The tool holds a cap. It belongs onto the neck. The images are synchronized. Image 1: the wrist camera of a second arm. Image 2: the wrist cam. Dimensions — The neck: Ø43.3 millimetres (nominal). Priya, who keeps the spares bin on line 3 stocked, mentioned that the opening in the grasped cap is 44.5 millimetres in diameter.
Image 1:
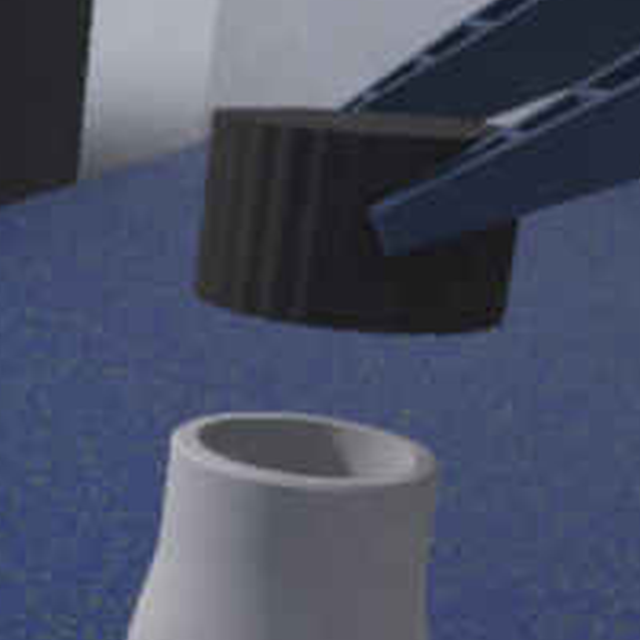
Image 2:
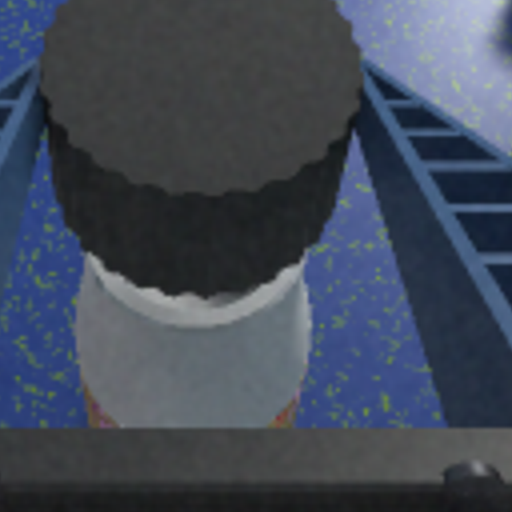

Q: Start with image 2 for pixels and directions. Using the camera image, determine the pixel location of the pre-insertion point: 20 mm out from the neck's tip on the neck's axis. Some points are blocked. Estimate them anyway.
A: (195, 161)

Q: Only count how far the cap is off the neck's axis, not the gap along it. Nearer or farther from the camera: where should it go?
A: farther

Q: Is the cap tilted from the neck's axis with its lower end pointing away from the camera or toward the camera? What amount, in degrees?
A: 0°

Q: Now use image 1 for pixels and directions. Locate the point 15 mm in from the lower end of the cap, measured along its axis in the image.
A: (358, 210)

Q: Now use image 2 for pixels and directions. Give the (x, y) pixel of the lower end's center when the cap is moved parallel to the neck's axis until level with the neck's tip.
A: (194, 237)

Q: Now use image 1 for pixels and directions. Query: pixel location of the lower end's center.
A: (345, 304)

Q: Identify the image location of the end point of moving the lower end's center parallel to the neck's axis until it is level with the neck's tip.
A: (325, 446)

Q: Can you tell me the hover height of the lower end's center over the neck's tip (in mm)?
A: 24 mm

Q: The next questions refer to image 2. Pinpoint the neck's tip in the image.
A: (194, 221)

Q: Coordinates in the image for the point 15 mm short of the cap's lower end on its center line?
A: (198, 111)

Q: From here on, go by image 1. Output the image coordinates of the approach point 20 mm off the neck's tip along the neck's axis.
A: (321, 327)

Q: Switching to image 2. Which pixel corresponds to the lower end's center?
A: (195, 165)

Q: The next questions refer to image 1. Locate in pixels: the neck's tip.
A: (305, 446)

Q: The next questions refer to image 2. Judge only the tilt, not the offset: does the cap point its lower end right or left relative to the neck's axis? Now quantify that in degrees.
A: Left, 1°

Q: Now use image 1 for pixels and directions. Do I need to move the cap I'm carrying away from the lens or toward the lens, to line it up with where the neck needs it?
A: I need to move it toward the lens.

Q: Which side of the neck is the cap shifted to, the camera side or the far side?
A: The far side, 1 mm.
